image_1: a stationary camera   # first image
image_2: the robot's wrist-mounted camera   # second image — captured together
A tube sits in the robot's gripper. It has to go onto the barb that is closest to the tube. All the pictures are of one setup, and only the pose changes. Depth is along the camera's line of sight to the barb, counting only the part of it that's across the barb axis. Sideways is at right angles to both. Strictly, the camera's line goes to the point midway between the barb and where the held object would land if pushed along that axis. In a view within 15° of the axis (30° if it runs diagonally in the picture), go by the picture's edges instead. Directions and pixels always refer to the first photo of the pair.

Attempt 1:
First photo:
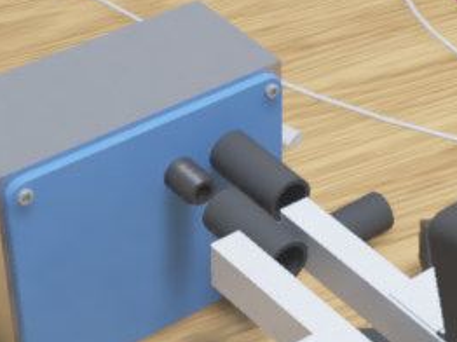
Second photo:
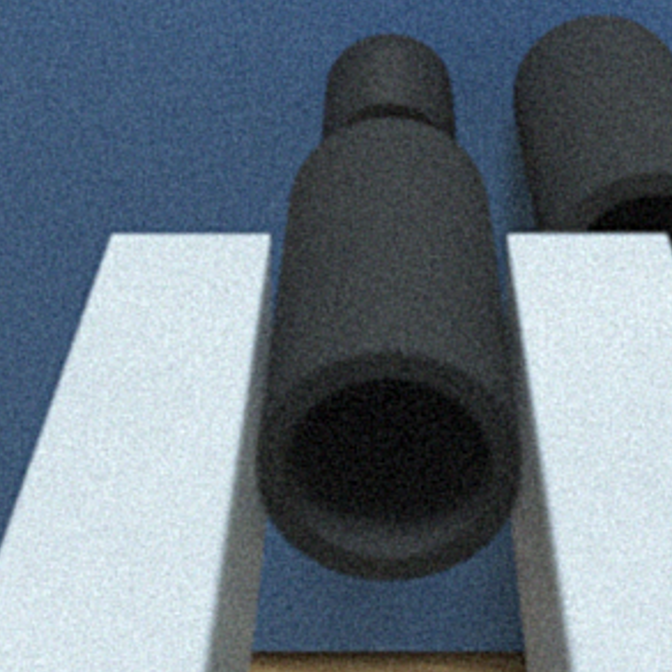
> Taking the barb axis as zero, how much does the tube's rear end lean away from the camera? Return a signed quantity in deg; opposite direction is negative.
0
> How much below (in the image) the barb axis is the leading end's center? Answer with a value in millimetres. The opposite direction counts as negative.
0.0
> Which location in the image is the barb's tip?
(203, 192)

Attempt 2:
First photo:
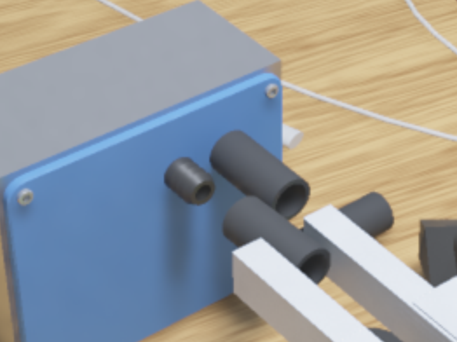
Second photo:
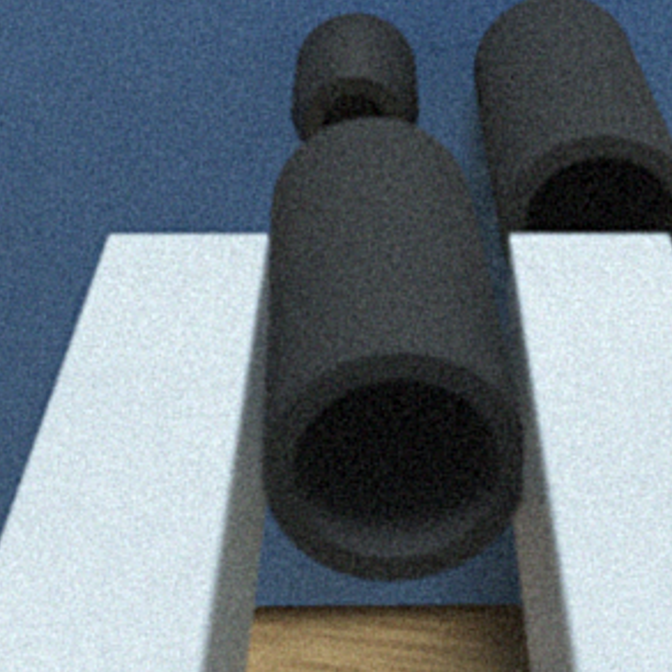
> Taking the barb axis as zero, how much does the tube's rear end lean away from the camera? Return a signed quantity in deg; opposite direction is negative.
2
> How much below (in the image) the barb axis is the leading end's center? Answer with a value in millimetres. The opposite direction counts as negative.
-1.8
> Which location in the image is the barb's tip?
(203, 192)

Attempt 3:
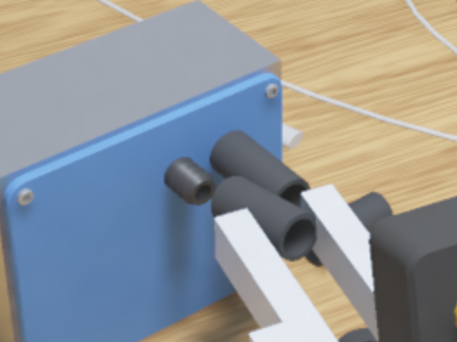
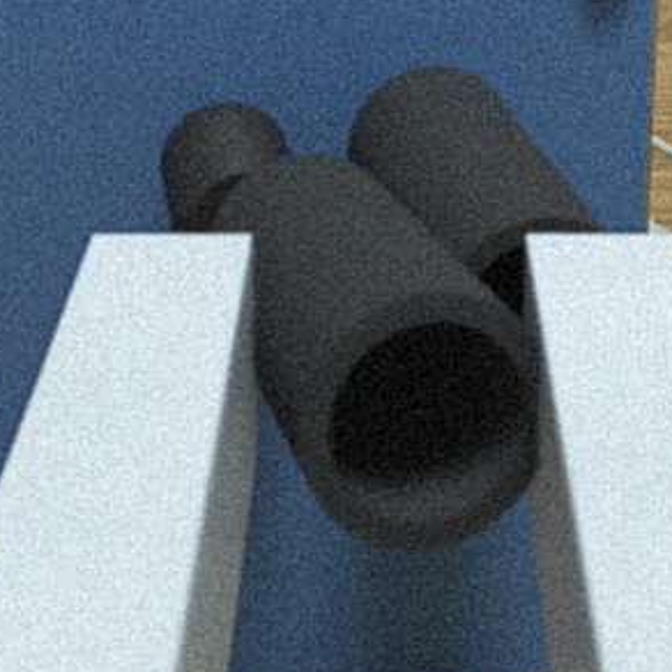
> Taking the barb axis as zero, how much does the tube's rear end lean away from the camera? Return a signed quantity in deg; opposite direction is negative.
-5
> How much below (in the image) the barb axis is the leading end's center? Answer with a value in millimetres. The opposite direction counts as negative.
-4.0
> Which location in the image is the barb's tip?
(203, 192)

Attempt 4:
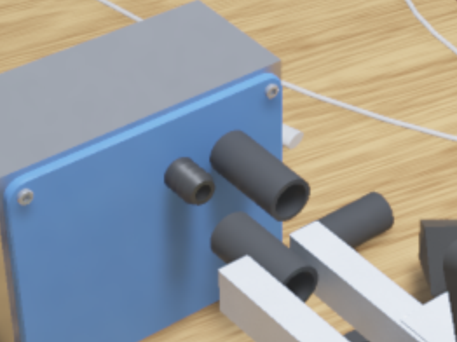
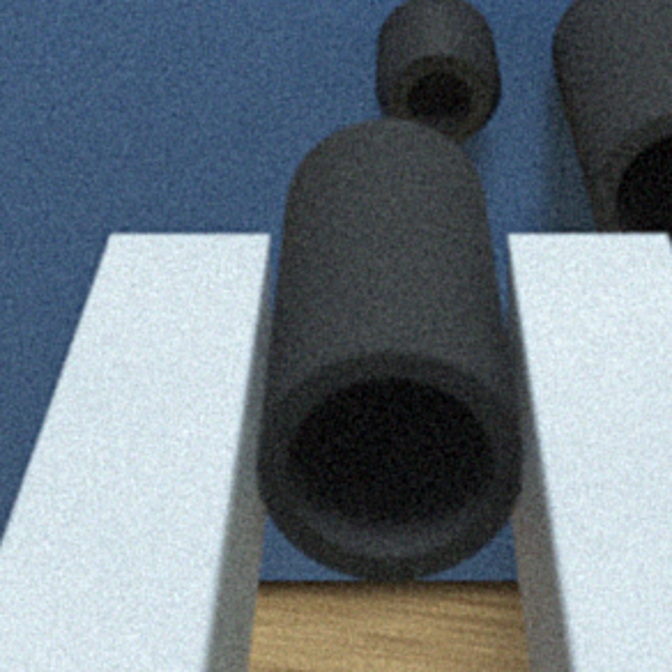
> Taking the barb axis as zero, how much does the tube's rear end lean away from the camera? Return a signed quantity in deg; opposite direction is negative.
0
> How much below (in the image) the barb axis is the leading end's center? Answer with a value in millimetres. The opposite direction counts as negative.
4.3
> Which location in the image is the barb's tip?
(203, 192)

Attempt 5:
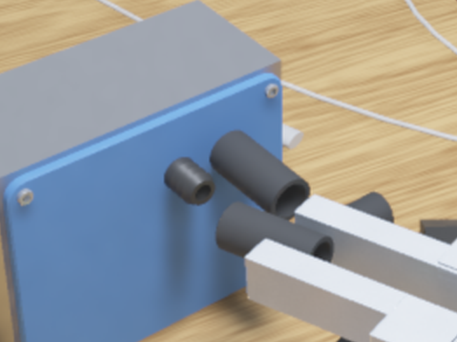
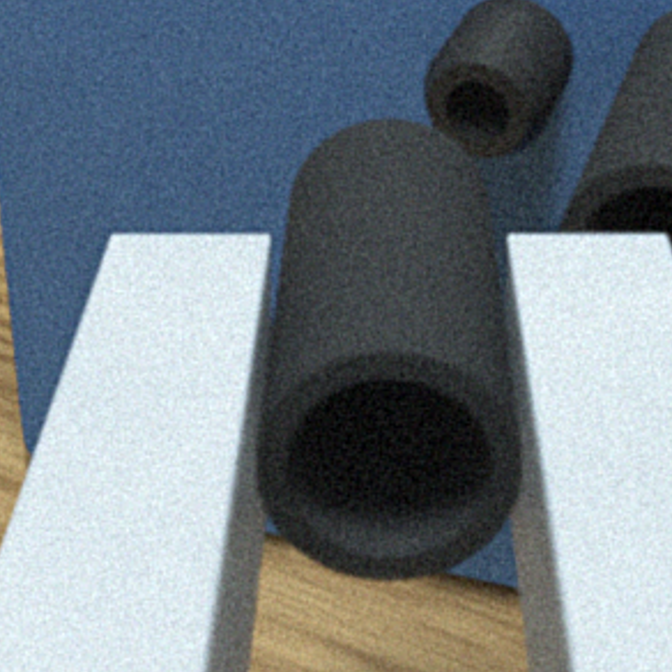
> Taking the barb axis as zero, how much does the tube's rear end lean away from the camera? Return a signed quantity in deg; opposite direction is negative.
8
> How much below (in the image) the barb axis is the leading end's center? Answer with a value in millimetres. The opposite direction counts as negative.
2.4
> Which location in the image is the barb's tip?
(203, 192)
